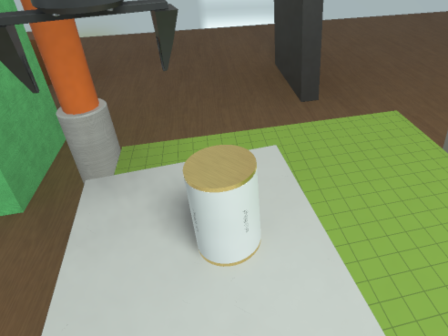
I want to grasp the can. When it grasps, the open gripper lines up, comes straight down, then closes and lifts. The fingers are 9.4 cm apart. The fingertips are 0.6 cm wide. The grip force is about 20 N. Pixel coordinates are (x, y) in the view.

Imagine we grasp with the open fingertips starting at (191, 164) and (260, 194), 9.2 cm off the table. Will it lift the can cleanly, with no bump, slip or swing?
Yes.
